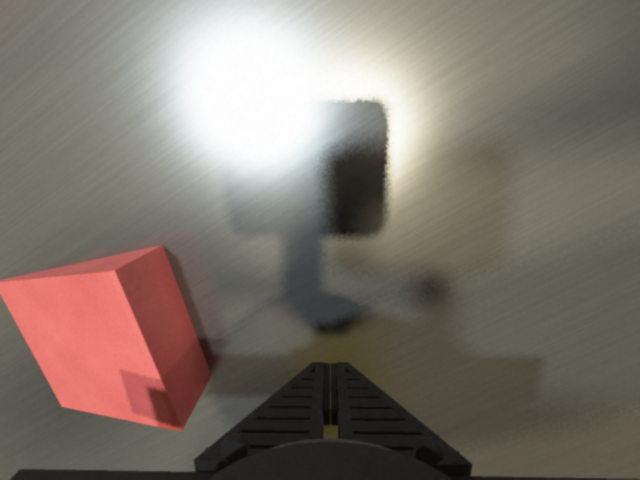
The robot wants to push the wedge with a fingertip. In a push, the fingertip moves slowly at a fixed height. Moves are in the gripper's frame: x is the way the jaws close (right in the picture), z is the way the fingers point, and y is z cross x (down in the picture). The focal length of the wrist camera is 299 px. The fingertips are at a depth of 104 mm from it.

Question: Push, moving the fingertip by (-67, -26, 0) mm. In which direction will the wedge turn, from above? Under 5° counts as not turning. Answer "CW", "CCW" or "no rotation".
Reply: CCW

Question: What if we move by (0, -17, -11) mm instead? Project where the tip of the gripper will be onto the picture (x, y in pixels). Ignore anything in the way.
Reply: (330, 344)
